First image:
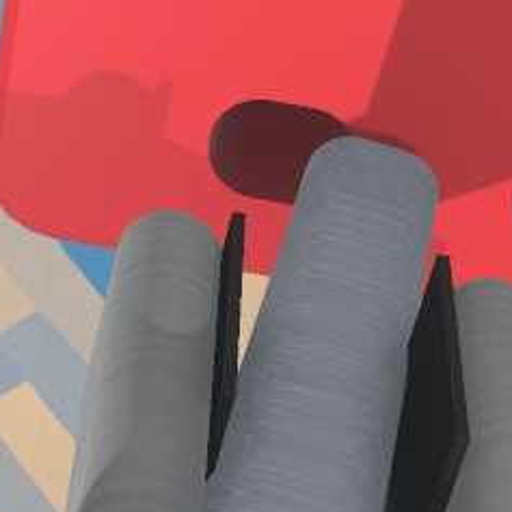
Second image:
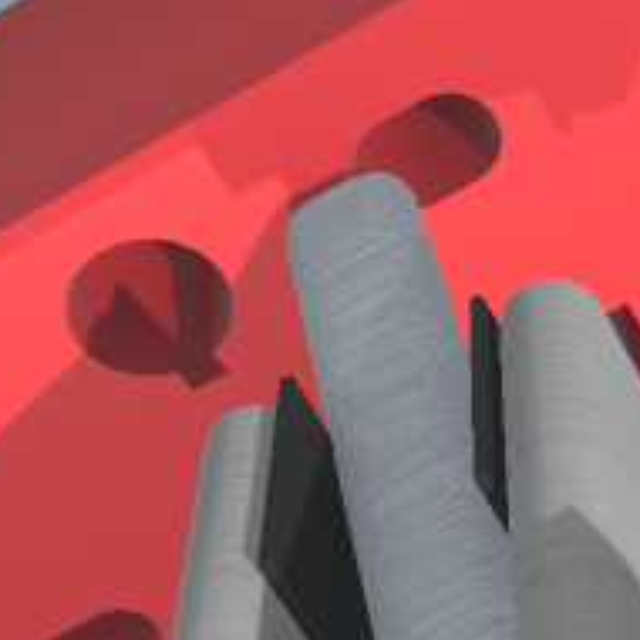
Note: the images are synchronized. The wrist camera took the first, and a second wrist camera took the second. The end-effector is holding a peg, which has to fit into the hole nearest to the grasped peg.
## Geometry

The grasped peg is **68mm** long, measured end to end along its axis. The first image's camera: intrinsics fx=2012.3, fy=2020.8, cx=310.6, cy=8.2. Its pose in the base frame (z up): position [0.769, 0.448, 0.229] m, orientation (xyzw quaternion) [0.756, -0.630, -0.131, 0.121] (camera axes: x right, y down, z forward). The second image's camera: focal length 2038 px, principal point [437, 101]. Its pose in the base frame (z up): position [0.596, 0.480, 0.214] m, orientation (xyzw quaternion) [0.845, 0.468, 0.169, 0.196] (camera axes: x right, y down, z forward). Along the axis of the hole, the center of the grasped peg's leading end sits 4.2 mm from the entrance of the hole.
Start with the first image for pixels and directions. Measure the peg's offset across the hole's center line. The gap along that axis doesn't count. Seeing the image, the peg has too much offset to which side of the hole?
The right
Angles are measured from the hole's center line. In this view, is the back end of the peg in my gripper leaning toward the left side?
Yes
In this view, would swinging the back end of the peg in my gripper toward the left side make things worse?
Yes
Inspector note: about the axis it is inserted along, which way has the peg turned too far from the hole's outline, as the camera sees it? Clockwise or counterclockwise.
clockwise
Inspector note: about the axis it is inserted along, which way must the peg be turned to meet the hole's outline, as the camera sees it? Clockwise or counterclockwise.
counterclockwise
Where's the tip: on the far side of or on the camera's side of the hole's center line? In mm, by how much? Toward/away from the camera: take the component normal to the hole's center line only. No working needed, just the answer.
Far side, 1 mm
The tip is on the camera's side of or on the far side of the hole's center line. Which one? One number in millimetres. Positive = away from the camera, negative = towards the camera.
1
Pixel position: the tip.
[372, 185]
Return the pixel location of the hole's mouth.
[282, 153]
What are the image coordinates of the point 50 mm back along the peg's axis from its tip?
[298, 476]
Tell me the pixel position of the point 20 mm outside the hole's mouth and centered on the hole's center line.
[269, 249]
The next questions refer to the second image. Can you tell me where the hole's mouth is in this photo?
[427, 153]
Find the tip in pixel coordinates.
[351, 224]
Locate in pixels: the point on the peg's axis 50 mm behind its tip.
[453, 579]
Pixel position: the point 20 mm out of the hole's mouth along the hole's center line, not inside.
[450, 274]
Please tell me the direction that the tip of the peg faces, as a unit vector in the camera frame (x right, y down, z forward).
[-0.18, -0.44, 0.88]
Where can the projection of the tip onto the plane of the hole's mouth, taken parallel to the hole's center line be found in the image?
[348, 200]
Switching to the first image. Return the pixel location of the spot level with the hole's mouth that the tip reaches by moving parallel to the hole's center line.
[372, 166]
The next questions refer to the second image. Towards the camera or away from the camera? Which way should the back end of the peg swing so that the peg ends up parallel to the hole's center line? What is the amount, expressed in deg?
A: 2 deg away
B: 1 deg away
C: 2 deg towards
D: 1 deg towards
A
